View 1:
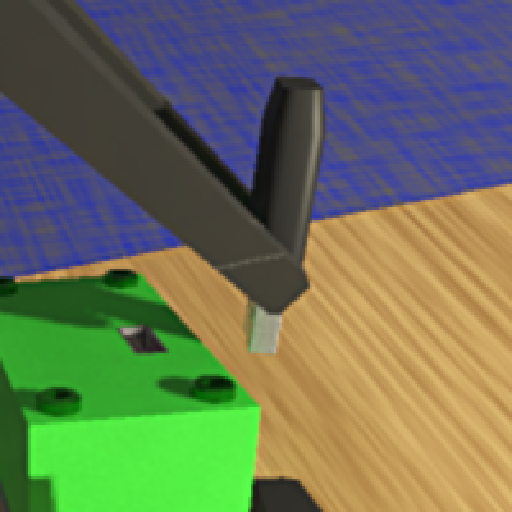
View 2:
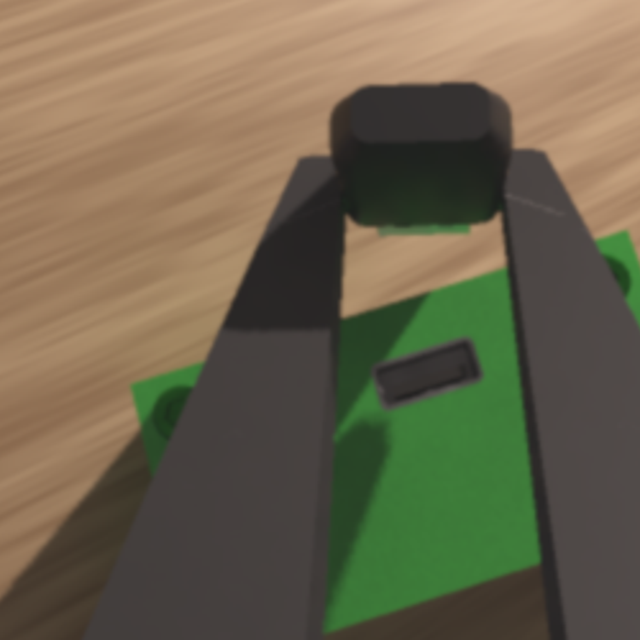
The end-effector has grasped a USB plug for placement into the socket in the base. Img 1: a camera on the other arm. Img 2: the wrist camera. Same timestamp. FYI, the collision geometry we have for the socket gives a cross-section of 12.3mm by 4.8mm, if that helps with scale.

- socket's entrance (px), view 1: [142, 339]
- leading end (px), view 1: [258, 341]
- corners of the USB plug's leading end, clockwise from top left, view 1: [242, 328], [268, 330], [275, 355], [248, 353]
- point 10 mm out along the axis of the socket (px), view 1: [144, 283]
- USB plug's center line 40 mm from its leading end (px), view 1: [297, 95]
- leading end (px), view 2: [423, 218]
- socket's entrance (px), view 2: [427, 373]
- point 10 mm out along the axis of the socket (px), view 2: [427, 367]
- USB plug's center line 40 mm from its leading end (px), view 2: [420, 118]
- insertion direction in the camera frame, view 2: [0.02, 0.27, 0.96]
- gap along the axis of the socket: 0.3 mm
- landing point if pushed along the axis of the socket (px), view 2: [423, 219]
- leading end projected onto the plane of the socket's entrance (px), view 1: [258, 343]

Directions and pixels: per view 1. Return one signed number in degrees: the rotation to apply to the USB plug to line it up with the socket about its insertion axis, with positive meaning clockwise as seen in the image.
-16

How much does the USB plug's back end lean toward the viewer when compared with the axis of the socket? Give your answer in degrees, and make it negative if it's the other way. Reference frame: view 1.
-1

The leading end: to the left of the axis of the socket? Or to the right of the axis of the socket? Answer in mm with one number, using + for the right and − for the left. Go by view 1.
19.5

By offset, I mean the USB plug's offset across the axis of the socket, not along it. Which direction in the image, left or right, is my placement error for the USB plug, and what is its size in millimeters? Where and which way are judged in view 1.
Right, 19.5 mm

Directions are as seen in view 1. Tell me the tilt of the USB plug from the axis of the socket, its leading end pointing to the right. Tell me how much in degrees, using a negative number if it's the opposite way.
-3

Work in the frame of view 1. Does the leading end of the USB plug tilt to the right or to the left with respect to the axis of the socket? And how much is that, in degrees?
left, 3 deg
